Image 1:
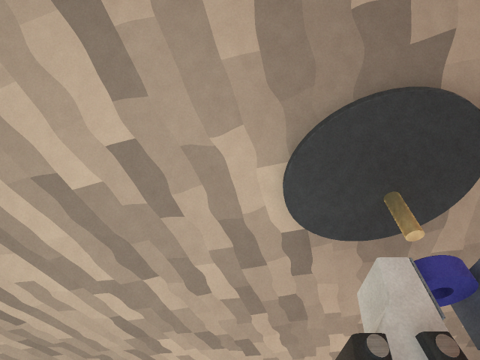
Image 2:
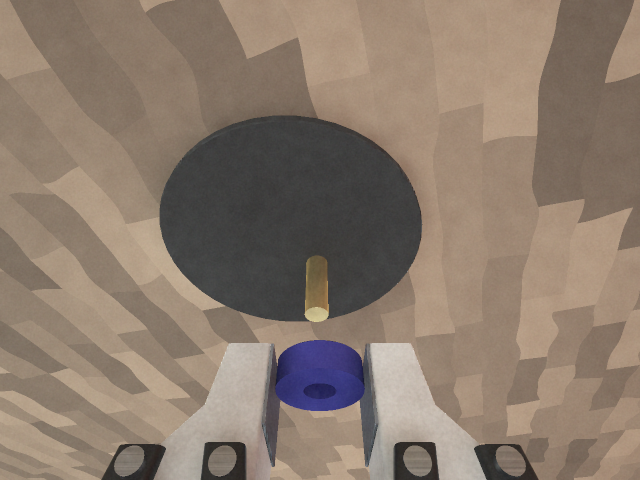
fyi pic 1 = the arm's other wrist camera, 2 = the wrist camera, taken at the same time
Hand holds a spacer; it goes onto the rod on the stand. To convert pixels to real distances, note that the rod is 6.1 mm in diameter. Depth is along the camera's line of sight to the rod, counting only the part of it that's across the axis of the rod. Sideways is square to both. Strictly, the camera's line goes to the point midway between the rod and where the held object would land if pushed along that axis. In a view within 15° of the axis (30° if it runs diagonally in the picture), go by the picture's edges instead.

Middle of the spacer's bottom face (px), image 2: [319, 363]
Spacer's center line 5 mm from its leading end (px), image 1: [436, 287]
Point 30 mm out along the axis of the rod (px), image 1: [472, 331]
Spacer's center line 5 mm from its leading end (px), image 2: [319, 383]
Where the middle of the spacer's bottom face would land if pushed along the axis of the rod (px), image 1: [411, 244]
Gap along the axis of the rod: 11 mm
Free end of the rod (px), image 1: [415, 236]
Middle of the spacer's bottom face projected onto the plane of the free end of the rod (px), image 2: [319, 326]
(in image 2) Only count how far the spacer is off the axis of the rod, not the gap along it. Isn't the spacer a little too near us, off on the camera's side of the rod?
No
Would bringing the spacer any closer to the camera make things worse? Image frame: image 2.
No
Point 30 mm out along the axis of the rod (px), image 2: [315, 441]
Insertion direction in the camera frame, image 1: [0.00, -0.66, 0.76]
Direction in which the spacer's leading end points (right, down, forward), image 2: [0.00, -0.66, 0.76]
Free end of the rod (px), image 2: [316, 314]
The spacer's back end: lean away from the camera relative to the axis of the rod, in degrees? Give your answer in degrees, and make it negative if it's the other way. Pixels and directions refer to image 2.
0
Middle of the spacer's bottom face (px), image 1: [427, 272]
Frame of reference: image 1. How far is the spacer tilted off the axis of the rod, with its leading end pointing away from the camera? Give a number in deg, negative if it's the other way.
0
